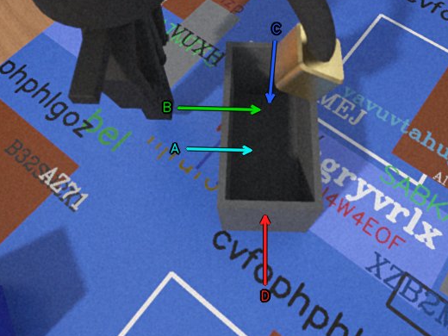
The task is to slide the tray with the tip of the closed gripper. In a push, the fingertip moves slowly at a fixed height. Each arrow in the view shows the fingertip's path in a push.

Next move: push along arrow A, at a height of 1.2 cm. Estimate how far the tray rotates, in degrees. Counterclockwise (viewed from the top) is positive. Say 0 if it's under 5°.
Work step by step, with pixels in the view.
The push goes from [187, 148] to [250, 150].
In the view, it goes mostly right.
The center of mass is at [266, 141]. Projected to the push's height, it's at [265, 149].
The push's line passes through the center of mass.
Pushing right, through the center of mass, slides it with almost no turn.
Answer: 0
